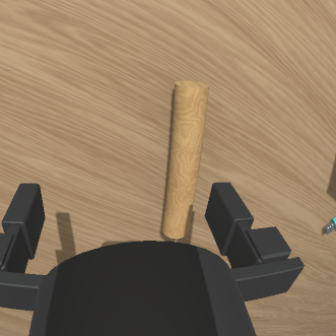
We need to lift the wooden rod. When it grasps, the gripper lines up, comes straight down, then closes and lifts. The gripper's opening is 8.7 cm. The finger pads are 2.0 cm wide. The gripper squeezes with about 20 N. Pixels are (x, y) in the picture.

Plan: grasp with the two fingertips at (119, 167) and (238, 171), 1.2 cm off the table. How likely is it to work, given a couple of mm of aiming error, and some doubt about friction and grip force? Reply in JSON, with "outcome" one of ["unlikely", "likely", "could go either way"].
{"outcome": "could go either way"}
